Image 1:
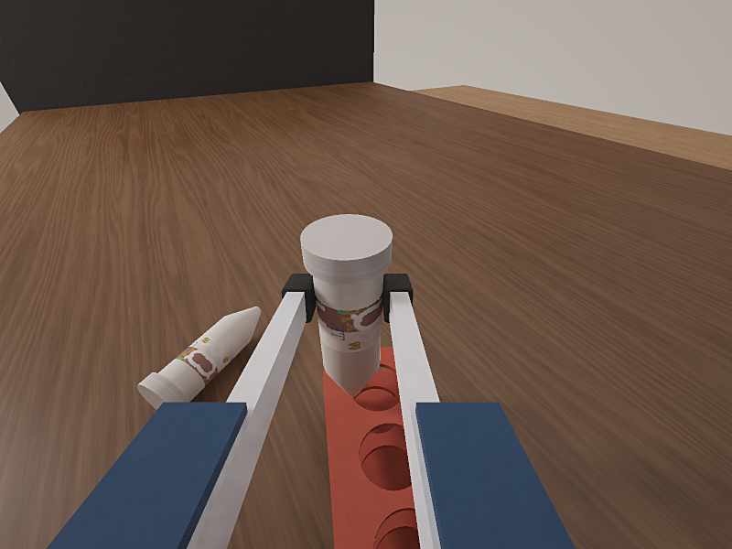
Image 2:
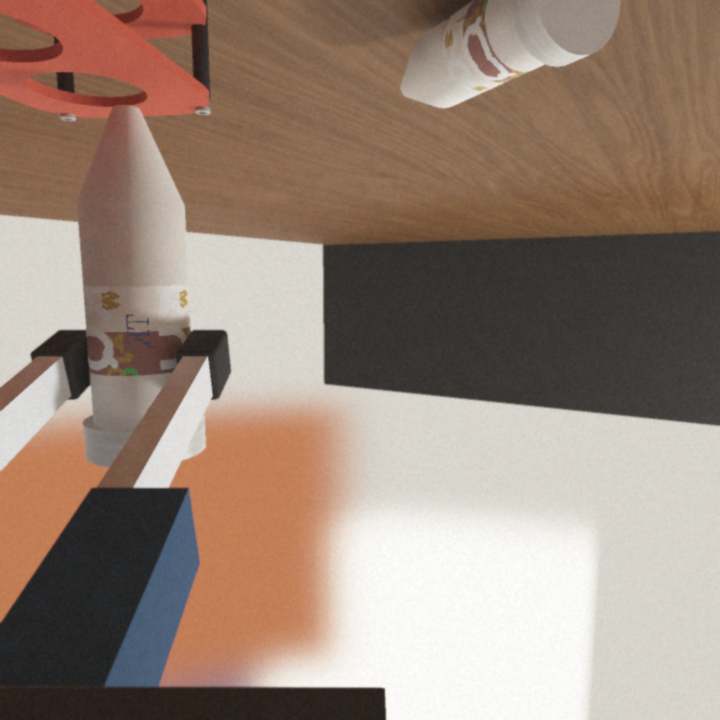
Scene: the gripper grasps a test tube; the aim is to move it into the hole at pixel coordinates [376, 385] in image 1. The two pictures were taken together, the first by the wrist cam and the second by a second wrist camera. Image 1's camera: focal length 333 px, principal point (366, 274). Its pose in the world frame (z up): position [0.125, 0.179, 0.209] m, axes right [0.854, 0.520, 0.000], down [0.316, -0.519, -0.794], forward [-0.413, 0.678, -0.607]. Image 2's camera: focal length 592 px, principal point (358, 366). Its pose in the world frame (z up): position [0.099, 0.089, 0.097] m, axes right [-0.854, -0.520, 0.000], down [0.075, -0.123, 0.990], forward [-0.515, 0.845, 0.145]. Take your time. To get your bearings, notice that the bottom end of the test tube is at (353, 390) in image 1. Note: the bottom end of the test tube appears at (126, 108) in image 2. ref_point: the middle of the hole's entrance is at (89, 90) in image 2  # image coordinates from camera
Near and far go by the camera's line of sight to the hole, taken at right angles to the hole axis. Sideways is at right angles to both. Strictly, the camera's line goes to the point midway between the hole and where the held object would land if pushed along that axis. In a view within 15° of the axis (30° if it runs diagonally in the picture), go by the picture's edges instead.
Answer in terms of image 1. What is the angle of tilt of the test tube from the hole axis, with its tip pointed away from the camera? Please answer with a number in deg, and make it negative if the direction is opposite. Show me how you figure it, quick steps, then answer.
If it were straight, the test tube would be seen about 33° from end-on
It's seen about 34° from end-on
Its rear end leans 34 - 33 = 1° further from the camera, so its tip points nearer to the camera
Answer: -1
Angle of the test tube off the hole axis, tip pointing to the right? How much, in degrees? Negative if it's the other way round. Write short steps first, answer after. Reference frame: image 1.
Tip at (353, 390)
50 mm back along its center line: (350, 323)
If it were straight, that would be at (350, 324)
The difference has a component of 0.3 px to the left
At about 2.26 px/mm, that's 0.3 / 2.26 = 0.1 mm
Its rear end leans asin(0.1 / 50) = 0° that way
Answer: 0
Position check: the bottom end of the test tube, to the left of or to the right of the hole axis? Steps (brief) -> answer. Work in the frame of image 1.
Tip at (353, 390), hole at (376, 385)
Gap along the axis ≈ 6.7 mm
Pushed straight in, it lands at (353, 397)
Its miss has a component of 23.4 px to the left
Scale that way ≈ 1.81 px/mm
Offset = 23.4 / 1.81 = 12.9 mm
Answer: left
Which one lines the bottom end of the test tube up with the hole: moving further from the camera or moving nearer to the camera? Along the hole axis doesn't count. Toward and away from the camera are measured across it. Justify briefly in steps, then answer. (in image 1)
Image 1: tip at (353, 390), hole at (376, 385)
Image 2: tip at (126, 108), hole at (89, 90)
Let g be the gap along the axis, d the offset away from image 1's camera, and s the offset to the right in image 1
s ≈ -12.9 mm
In image 1 it looks -3.1 mm out along the axis: 0.56 g + 0.83 d + 0.05 s = -3.1
In image 2 it looks 3.3 mm out along the axis: 0.96 g + 0.24 d + 0.11 s = 3.3
Solving: g = 6.8 mm, d = -7.5 mm
Answer: further
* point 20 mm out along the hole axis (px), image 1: (377, 363)
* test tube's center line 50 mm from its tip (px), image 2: (137, 296)
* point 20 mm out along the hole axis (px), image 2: (93, 165)
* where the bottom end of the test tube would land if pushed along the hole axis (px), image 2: (124, 81)
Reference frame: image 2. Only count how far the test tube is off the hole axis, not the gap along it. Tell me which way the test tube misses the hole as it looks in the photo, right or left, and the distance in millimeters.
Right, 9.1 millimeters
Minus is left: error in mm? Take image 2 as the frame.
9.1 mm
